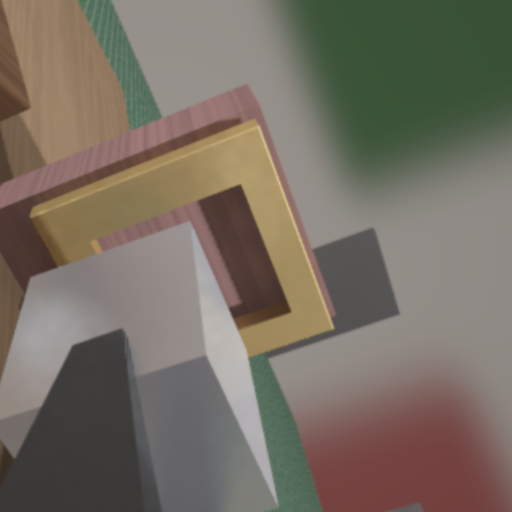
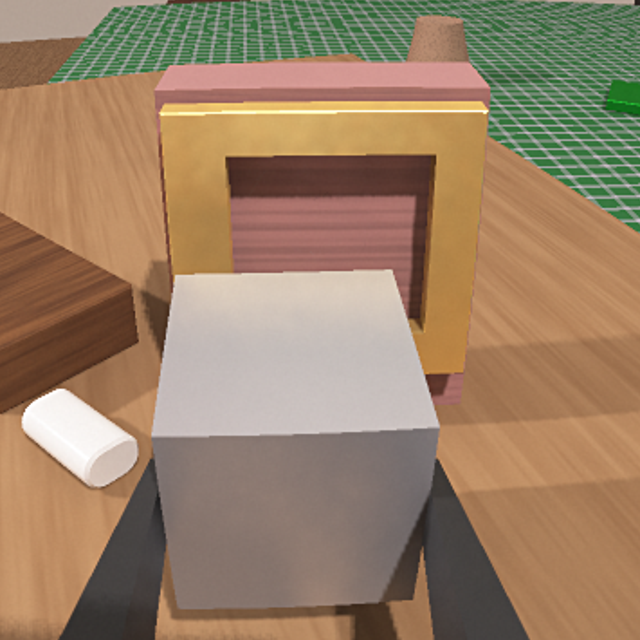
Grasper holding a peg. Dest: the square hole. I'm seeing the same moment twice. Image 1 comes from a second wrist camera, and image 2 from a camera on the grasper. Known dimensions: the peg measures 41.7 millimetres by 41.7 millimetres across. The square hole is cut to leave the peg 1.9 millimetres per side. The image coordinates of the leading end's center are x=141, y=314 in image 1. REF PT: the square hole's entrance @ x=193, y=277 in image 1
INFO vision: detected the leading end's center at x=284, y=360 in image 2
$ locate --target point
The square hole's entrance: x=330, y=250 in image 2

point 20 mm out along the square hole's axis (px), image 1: x=198, y=317
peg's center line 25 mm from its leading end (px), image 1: x=140, y=385
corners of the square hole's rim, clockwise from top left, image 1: x=90, y=241, x=240, y=183, x=291, y=312, x=152, y=360
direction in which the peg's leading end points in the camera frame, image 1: [0.00, -0.46, 0.89]
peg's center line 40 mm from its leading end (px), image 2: x=294, y=501
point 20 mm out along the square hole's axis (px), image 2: x=334, y=295
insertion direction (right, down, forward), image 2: [0.00, -0.41, 0.91]
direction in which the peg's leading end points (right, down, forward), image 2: [-0.05, -0.43, 0.90]
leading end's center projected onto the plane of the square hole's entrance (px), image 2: x=285, y=296
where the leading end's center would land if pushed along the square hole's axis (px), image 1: x=142, y=263

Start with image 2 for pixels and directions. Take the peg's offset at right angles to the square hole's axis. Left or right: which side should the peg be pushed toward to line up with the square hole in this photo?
right

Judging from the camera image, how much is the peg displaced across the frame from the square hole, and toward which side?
10.6 mm toward the left

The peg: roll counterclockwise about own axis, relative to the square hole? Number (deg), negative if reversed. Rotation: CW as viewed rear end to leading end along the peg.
-1

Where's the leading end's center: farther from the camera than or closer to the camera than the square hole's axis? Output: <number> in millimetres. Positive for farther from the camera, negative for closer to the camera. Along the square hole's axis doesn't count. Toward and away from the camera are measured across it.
11.7

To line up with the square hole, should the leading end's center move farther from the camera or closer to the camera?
closer

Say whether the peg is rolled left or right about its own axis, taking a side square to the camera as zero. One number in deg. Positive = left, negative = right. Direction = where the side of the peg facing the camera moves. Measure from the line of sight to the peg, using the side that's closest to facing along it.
-3

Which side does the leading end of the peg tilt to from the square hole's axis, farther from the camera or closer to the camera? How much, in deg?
closer, 1°

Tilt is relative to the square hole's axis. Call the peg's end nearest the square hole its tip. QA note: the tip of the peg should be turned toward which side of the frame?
Right

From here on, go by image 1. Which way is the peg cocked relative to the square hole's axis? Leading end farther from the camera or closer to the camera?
closer
